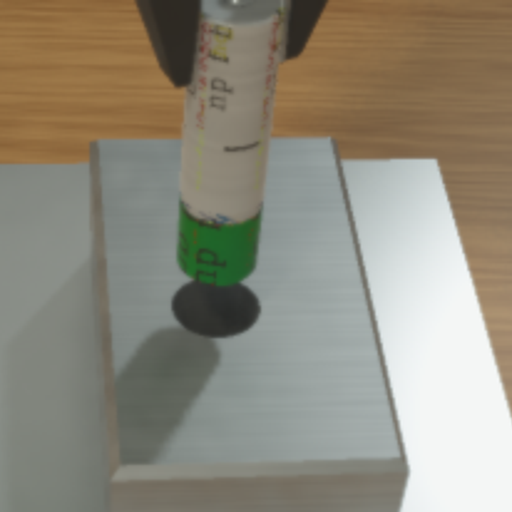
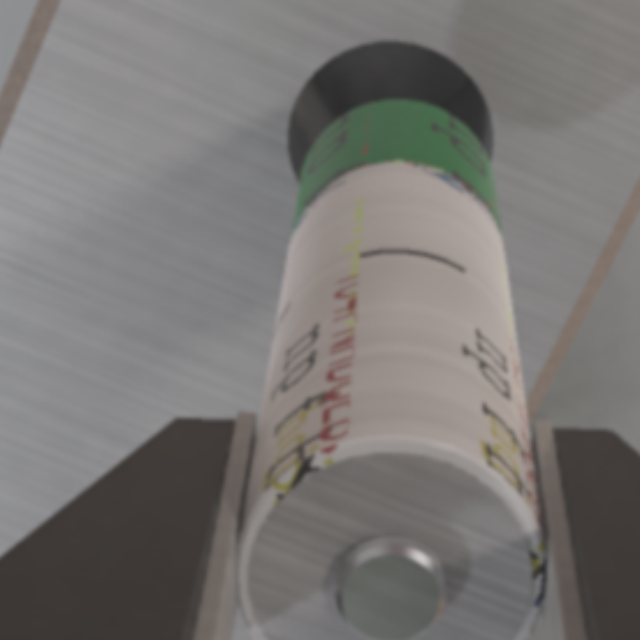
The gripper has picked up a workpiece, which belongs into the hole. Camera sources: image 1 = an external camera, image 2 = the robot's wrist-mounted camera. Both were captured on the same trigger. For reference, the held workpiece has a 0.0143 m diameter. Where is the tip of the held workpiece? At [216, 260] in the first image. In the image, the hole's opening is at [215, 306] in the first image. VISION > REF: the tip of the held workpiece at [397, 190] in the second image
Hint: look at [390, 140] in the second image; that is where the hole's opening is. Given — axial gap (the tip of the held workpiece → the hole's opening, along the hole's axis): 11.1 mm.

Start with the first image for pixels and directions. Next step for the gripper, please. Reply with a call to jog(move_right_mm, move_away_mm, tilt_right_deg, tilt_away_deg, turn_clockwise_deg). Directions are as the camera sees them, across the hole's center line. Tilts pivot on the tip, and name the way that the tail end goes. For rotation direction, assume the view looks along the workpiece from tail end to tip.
jog(0.6, 0.2, 0, 0, 0)
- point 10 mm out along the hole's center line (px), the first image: [219, 264]
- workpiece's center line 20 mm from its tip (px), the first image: [224, 165]
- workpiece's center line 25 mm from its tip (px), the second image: [395, 340]
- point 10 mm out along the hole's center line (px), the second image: [389, 184]
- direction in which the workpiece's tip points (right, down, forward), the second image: [-0.02, -0.24, 0.97]
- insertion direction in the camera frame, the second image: [-0.02, -0.24, 0.97]
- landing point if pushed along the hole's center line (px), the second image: [398, 141]
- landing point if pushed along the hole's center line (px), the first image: [212, 307]
